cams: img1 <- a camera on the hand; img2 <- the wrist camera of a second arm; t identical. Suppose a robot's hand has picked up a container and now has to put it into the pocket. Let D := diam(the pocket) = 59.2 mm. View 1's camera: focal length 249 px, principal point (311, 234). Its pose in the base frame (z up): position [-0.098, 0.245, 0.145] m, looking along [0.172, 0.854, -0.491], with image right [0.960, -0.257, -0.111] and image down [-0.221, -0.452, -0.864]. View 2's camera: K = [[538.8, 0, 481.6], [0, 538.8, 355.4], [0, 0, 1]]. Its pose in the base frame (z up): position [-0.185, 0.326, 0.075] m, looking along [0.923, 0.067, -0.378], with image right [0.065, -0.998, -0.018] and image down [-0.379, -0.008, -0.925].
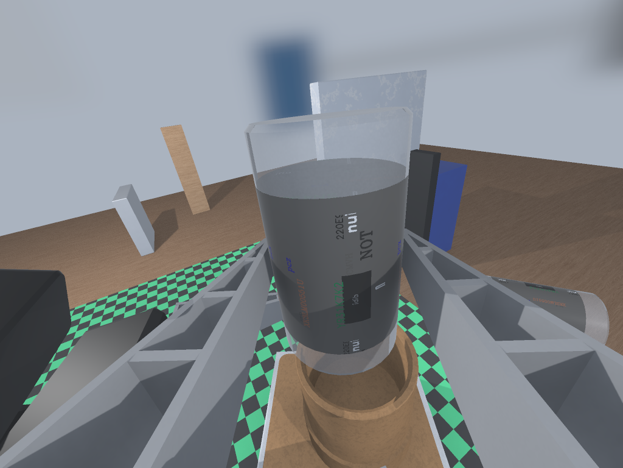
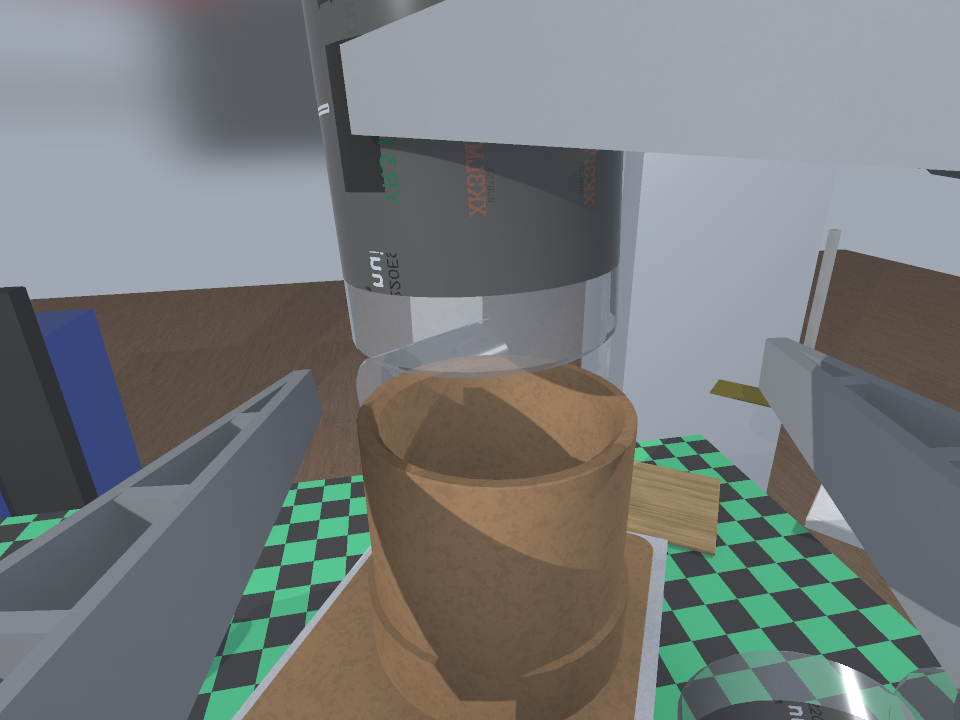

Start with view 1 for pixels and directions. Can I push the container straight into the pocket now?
No. Tilt the container's top 3° toward the camera, pivoting on its leading end. Move the container 7.1 mm right. Then slide it straight in.
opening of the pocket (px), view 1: (354, 351)
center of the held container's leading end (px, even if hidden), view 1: (339, 326)
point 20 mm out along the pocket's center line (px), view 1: (353, 328)
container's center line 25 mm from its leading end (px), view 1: (337, 289)
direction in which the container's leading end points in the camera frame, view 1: [0.10, 0.89, 0.45]
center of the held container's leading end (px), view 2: (484, 330)
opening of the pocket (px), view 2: (496, 405)
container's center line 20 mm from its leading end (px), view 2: (479, 241)
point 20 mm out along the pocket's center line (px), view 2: (495, 330)
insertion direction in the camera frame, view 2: [0.02, 0.93, 0.38]
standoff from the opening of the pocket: 22.4 mm
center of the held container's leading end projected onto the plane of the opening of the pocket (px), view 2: (486, 418)
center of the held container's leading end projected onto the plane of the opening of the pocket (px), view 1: (342, 352)
